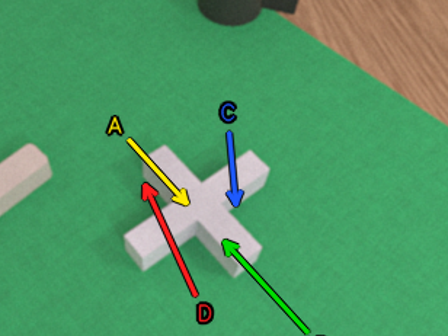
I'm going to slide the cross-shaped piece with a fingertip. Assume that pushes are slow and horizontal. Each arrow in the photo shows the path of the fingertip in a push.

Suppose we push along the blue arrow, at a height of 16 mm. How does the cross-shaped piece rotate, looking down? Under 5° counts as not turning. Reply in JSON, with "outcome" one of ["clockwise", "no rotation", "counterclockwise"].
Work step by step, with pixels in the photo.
The push goes from [229, 133] to [235, 204].
In the photo, it goes mostly down.
The center of mass is at [198, 209]. Projected to the push's height, it's at [198, 204].
The push's line passes right of the center of mass.
Pushing down, right of the center of mass, turns it clockwise.
Answer: {"outcome": "clockwise"}
